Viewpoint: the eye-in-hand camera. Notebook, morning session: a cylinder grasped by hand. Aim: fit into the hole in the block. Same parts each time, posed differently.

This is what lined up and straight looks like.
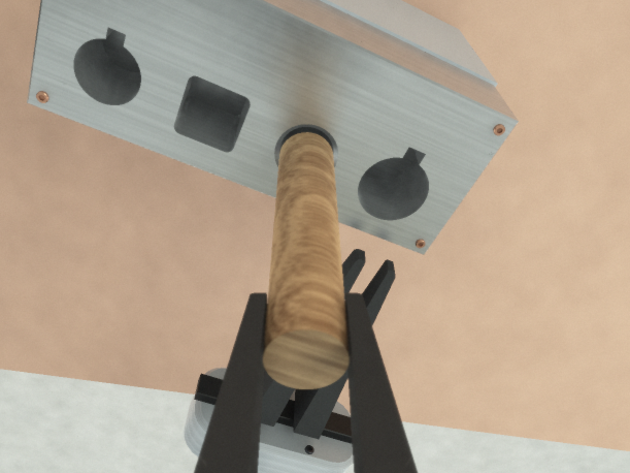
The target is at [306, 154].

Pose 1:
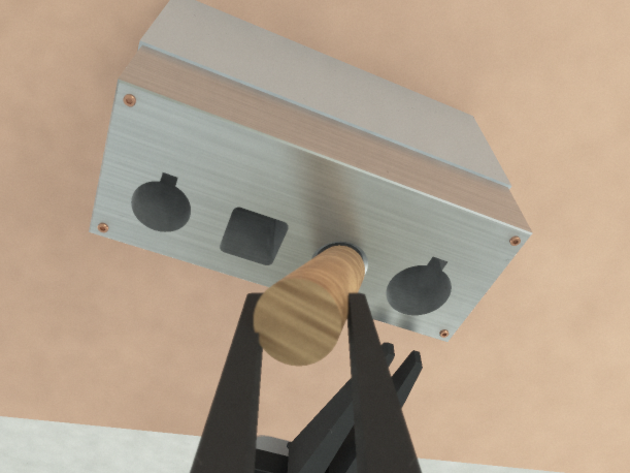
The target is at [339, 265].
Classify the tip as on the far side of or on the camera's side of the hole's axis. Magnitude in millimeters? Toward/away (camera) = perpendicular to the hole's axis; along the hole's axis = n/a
camera's side, 2.9 mm
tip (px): [339, 270]

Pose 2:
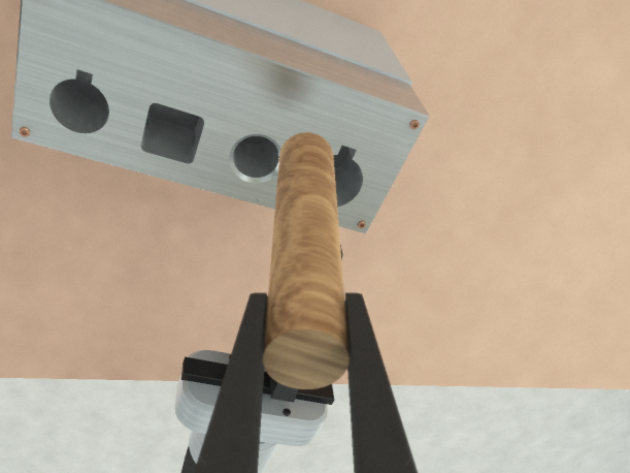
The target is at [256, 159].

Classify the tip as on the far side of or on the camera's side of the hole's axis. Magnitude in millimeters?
camera's side, 18.9 mm
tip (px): [306, 157]

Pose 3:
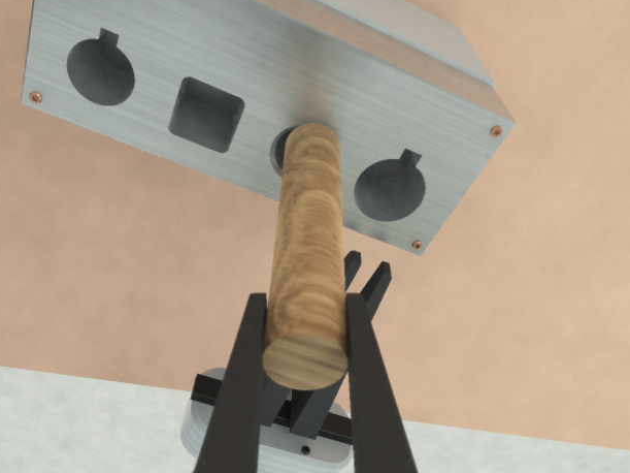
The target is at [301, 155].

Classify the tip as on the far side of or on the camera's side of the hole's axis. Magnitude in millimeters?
camera's side, 3.5 mm
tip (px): [312, 148]

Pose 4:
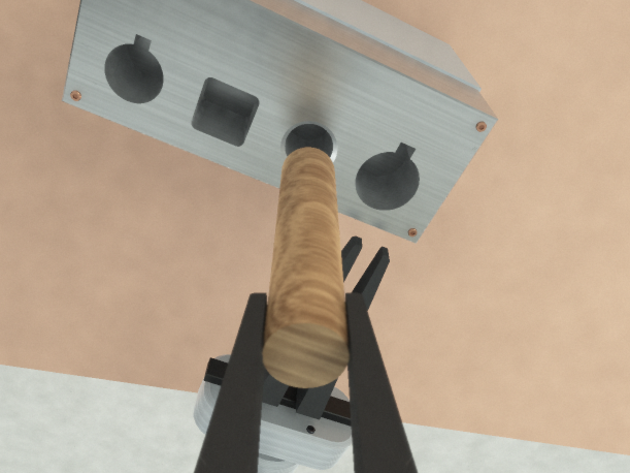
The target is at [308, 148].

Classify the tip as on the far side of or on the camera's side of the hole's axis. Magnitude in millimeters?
camera's side, 2.5 mm
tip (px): [308, 172]

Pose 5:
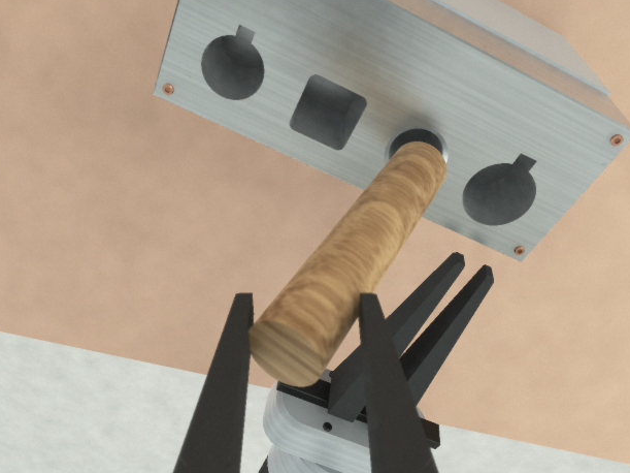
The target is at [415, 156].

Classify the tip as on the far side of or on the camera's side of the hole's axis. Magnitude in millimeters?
camera's side, 1.9 mm
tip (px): [419, 168]

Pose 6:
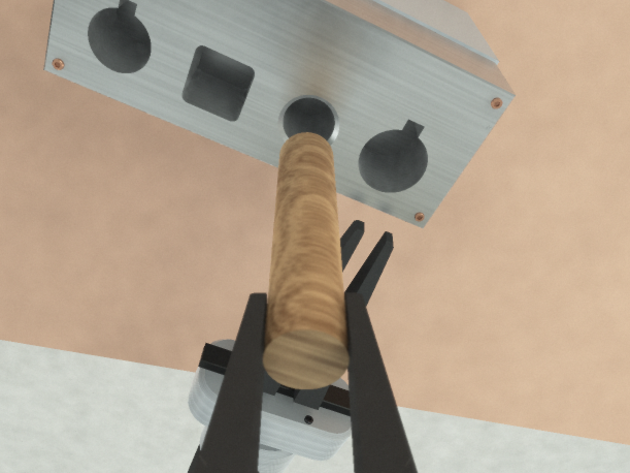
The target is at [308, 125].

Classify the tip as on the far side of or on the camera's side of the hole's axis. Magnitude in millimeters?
far side, 5.7 mm
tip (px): [306, 157]

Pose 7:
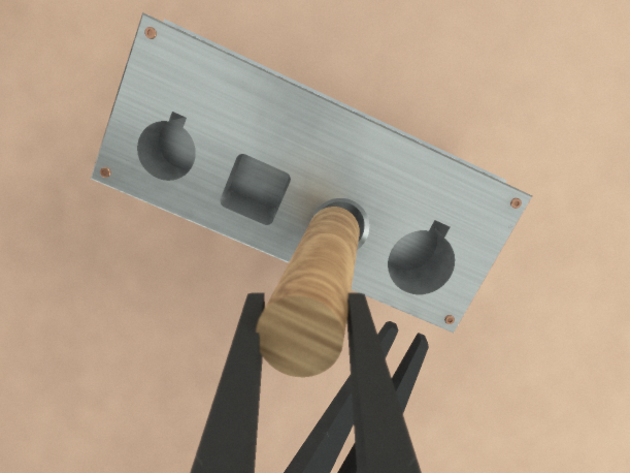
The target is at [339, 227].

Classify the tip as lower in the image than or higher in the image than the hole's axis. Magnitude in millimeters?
lower, 0.2 mm
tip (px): [333, 231]
